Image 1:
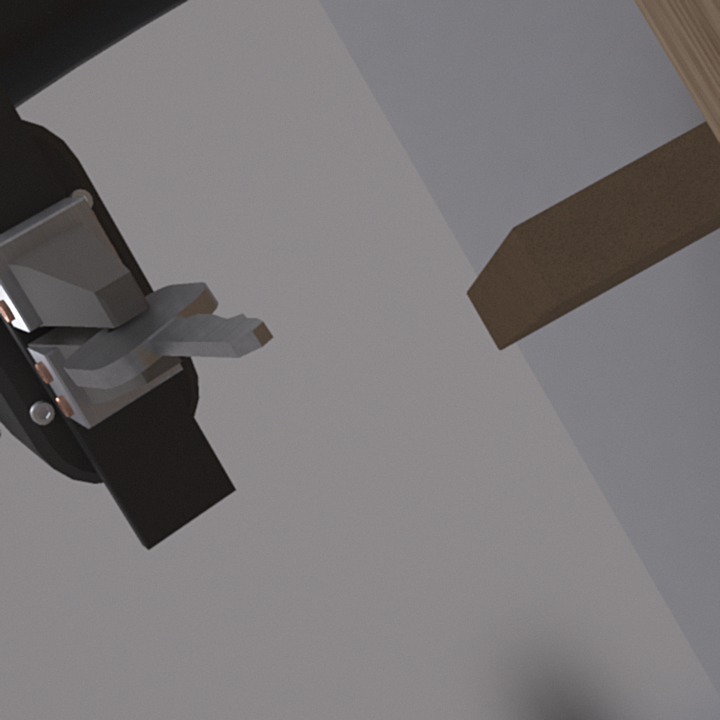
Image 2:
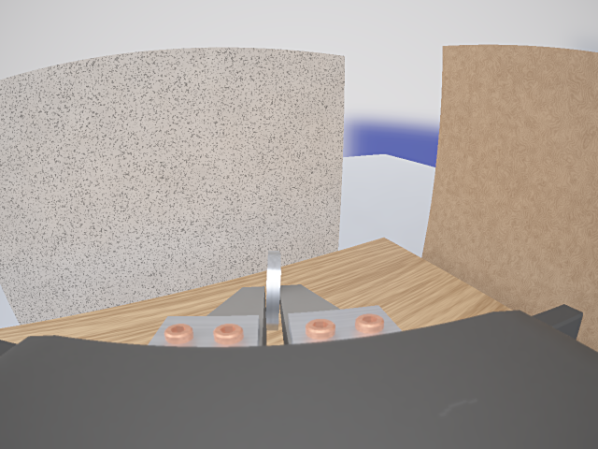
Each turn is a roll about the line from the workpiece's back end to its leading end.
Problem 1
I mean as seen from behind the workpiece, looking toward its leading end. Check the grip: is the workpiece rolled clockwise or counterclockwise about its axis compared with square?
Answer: clockwise
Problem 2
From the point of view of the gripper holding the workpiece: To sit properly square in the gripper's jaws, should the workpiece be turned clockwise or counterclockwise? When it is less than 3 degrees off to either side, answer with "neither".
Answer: counterclockwise
